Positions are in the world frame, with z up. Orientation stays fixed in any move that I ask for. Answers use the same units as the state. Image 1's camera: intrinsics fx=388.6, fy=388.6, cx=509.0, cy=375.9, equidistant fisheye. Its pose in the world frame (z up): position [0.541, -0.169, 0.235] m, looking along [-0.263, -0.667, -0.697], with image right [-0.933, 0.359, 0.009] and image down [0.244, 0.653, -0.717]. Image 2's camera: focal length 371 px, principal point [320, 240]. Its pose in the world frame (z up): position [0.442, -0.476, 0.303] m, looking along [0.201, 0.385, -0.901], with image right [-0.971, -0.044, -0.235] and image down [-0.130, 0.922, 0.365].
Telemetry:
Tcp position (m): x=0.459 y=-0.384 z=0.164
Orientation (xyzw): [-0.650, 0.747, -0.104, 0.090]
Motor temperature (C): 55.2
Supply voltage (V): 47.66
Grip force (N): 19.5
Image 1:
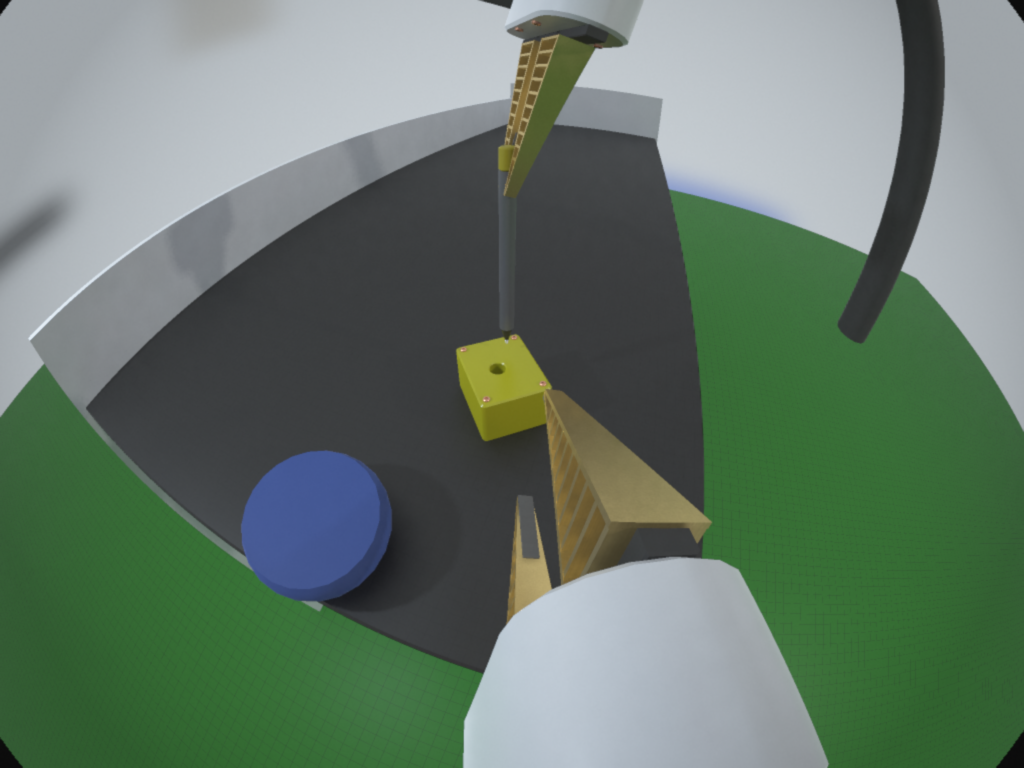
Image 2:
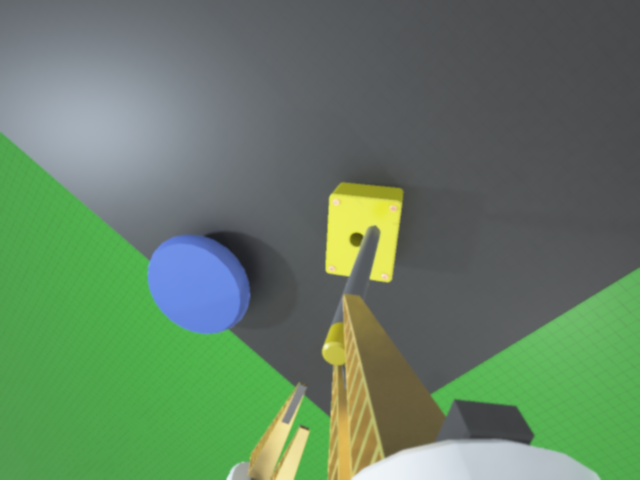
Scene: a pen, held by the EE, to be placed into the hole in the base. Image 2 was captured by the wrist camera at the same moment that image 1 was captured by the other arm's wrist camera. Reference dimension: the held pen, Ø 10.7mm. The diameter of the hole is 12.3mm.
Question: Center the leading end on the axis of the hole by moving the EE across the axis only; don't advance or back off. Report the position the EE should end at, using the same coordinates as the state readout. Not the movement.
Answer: x=0.472 y=-0.368 z=0.164
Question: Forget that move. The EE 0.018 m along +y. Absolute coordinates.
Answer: x=0.459 y=-0.366 z=0.164
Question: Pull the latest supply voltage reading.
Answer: 47.66 V
